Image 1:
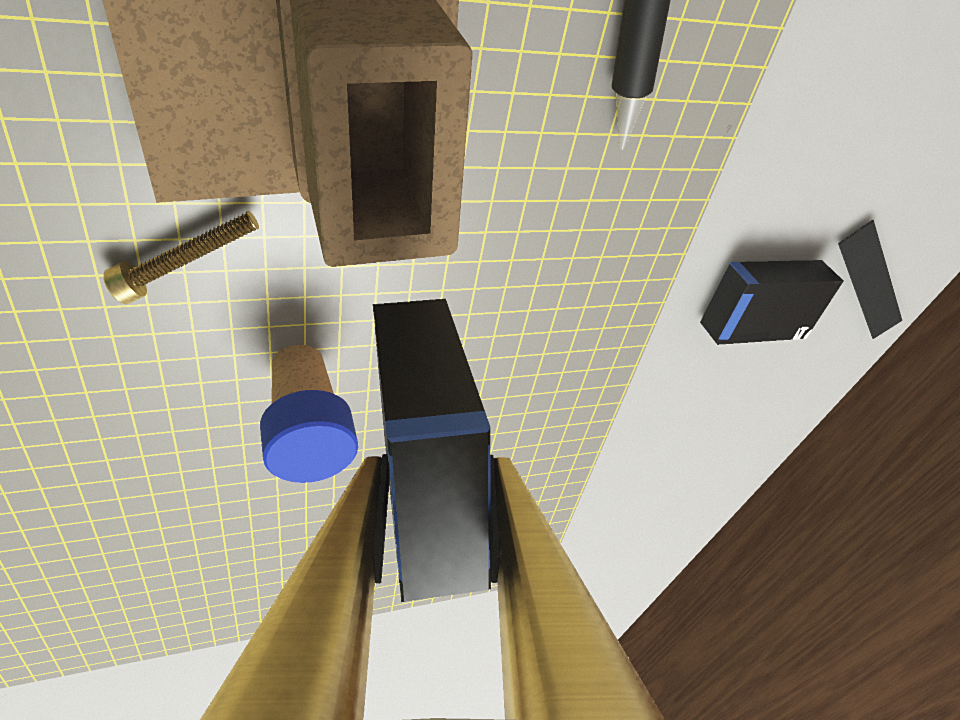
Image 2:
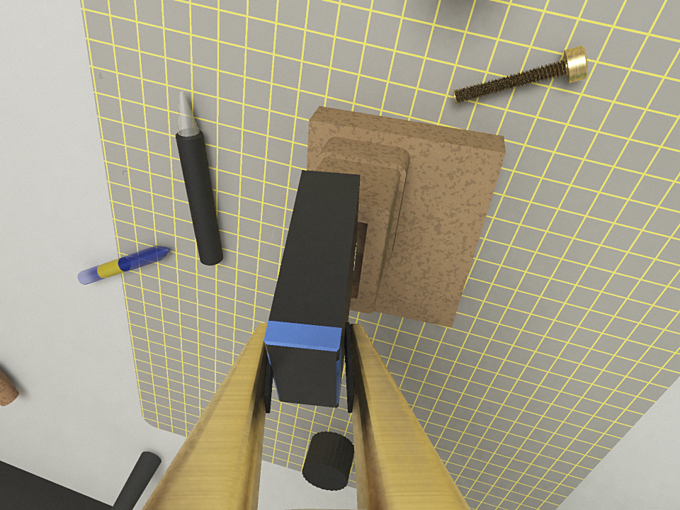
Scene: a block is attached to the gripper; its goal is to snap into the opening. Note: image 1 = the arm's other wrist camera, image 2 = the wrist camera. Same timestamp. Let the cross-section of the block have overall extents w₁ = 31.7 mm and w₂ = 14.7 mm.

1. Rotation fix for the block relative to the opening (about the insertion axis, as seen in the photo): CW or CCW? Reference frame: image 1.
CW
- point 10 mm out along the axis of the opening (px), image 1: (403, 191)
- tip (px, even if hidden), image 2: (331, 213)
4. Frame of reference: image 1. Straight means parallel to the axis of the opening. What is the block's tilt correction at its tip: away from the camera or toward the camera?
The tip needs 18° toward the camera.
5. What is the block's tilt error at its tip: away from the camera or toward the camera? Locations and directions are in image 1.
The tip is off by 18° away from the camera.
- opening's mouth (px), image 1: (392, 166)
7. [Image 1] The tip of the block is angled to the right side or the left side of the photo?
It is angled to the right side.
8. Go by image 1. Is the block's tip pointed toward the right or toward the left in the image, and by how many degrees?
Toward the right, 2°
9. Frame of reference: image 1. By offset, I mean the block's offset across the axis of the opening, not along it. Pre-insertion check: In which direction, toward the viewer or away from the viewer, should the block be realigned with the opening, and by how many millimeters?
Toward the viewer, 32.5 mm
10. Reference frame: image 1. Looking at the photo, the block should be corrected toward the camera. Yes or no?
Yes
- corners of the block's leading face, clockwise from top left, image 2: (304, 170), (358, 174), (354, 249), (309, 245)
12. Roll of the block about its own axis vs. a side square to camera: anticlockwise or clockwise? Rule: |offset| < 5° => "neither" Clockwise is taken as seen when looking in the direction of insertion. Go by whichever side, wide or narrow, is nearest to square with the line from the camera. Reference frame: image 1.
clockwise
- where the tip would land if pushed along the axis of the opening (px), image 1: (390, 298)
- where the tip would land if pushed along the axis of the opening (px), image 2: (349, 173)
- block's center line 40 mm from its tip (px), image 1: (436, 487)
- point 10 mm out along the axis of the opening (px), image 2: (332, 275)
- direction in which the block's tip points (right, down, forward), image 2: [0.11, -0.80, 0.60]
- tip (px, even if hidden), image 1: (413, 369)
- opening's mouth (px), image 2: (339, 258)
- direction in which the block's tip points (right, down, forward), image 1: [-0.18, -0.46, 0.87]
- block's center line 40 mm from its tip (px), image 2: (310, 344)
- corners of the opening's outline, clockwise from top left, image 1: (346, 83), (437, 80), (430, 233), (354, 240)
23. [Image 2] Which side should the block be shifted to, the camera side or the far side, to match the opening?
The far side, 33.2 mm.
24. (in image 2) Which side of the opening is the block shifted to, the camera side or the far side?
The camera side, 33.2 mm.
